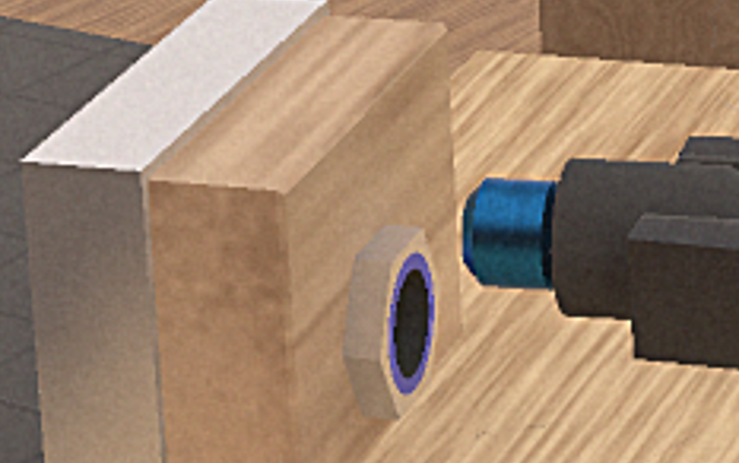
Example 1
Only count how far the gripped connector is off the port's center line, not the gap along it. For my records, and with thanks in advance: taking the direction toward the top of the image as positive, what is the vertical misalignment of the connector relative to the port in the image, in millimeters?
+13.6 mm
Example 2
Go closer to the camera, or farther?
Farther.
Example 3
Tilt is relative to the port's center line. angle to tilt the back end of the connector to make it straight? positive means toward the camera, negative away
+3°
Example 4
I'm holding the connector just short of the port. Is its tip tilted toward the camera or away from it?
Toward the camera.
